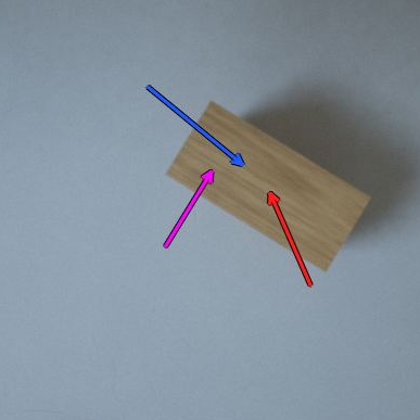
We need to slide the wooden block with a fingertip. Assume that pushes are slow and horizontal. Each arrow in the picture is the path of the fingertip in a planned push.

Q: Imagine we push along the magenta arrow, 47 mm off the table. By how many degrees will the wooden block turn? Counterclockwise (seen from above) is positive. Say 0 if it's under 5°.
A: -21
